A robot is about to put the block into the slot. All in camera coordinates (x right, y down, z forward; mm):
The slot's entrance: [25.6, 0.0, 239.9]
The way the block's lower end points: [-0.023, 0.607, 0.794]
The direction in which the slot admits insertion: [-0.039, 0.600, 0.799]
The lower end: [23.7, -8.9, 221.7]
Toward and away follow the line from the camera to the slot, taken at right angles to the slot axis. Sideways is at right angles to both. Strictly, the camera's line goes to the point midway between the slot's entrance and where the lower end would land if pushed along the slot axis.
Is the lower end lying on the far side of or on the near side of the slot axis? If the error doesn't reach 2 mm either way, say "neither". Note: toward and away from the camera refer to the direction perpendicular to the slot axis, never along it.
near side

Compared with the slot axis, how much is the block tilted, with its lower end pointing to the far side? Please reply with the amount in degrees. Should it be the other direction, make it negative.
0

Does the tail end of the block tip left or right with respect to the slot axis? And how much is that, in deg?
1° left

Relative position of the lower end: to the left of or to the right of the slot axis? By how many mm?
1.7 mm left
